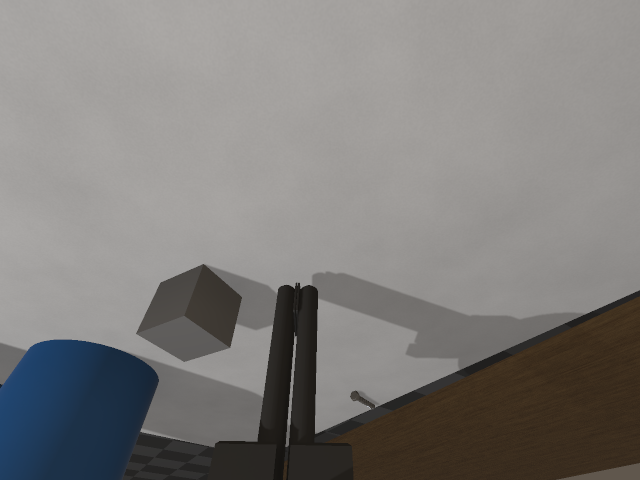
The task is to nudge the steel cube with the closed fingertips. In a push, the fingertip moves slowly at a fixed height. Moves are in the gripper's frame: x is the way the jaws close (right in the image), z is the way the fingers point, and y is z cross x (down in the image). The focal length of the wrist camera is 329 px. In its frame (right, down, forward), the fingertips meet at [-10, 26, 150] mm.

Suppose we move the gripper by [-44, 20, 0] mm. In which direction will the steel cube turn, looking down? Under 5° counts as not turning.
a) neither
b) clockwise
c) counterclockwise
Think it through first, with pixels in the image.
The push goes from [298, 296] to [211, 319].
In the image, it goes mostly left.
The center of mass is at [193, 313].
The push's line passes below the center of mass.
Pushing left, below the center of mass, turns it clockwise.
Answer: b

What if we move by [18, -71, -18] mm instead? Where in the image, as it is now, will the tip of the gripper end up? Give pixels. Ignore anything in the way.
[351, 188]

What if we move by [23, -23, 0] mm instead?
[352, 262]
